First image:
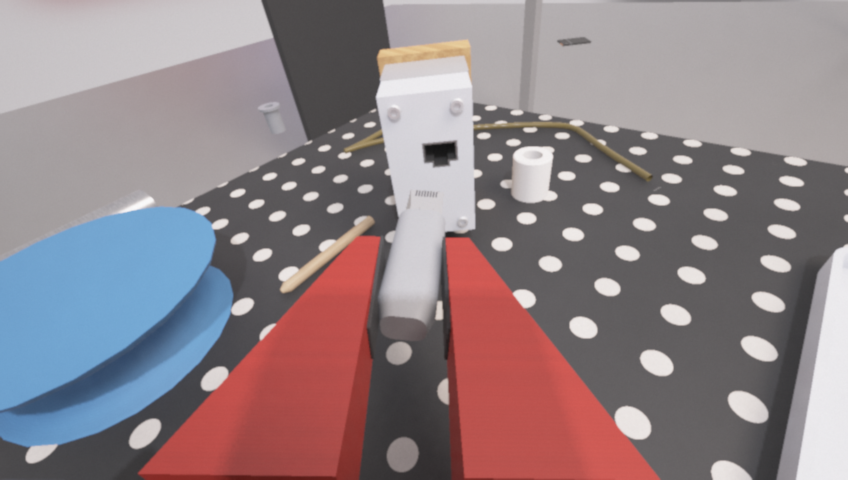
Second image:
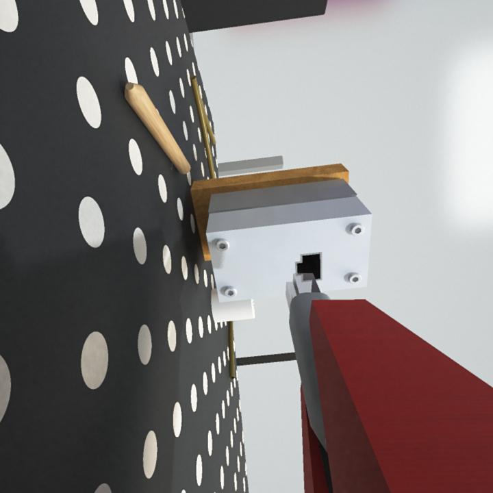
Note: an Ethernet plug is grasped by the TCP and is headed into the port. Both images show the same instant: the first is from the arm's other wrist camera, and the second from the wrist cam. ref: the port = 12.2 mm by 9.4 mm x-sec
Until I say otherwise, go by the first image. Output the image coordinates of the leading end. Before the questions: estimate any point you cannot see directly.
(426, 198)
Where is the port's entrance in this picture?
(440, 152)
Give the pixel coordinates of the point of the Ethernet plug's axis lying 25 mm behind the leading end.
(418, 243)
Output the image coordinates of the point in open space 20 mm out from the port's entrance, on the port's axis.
(441, 178)
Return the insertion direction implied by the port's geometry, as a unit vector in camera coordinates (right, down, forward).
[0.01, -0.64, 0.77]
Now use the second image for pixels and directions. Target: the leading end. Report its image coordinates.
(301, 287)
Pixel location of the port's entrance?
(311, 267)
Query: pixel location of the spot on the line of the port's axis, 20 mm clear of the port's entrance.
(322, 298)
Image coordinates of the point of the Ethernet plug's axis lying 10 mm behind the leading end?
(306, 303)
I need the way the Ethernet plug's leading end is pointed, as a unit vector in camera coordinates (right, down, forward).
[-0.01, -0.40, 0.92]
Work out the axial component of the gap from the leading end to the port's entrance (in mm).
20.6
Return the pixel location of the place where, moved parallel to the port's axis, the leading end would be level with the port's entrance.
(292, 256)
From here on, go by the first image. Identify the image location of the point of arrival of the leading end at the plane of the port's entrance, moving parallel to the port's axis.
(426, 169)
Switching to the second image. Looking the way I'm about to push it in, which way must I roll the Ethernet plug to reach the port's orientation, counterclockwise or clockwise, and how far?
Counterclockwise, 7°.
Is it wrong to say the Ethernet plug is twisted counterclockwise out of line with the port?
Yes
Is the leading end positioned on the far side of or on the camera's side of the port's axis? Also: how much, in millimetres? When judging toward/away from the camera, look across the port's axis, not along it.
7.4 mm to the camera's side
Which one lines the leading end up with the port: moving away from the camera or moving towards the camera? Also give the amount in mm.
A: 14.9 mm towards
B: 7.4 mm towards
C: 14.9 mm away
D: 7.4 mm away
D
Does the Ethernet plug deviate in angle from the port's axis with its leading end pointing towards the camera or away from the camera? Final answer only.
away
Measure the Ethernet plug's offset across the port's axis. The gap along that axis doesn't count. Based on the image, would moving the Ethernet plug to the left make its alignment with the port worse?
Yes
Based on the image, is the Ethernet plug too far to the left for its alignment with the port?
Yes
